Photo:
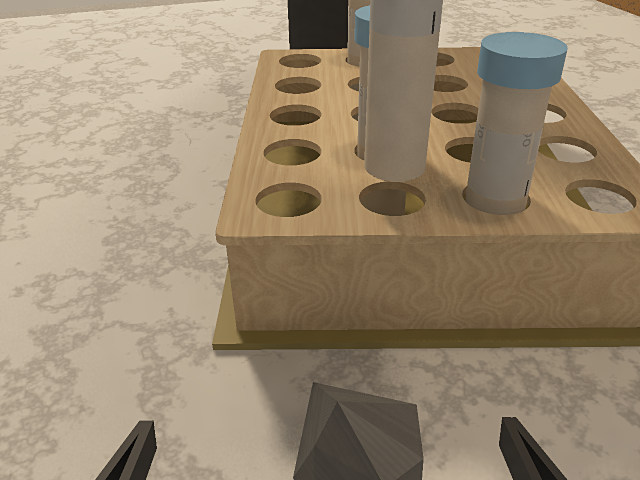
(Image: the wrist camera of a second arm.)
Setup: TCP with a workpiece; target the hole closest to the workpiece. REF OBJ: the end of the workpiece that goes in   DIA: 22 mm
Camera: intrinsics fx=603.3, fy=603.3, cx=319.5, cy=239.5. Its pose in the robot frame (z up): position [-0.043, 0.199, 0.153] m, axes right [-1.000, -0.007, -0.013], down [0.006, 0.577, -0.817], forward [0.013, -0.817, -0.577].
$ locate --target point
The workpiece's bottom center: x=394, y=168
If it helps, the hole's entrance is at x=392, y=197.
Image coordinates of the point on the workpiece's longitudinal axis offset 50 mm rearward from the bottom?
x=404, y=27
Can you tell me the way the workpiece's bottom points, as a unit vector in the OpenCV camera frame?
[0.01, 0.82, 0.58]
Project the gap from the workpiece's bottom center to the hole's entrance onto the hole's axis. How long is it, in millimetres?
12 mm
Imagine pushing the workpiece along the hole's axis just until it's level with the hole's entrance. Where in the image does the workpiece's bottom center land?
x=392, y=196
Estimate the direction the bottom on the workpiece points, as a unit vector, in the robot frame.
[0.00, 0.00, -1.00]
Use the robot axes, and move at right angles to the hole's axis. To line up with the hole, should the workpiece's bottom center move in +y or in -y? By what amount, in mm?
+y, 1 mm
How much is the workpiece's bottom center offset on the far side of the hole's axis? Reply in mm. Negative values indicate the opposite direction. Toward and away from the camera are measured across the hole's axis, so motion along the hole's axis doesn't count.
1
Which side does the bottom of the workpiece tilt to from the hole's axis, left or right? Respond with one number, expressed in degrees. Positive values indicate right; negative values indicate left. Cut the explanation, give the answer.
0
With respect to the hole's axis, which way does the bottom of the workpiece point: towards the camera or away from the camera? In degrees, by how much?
0 degrees
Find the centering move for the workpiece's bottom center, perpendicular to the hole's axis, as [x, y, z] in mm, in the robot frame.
[0.2, 1.0, 0.0]
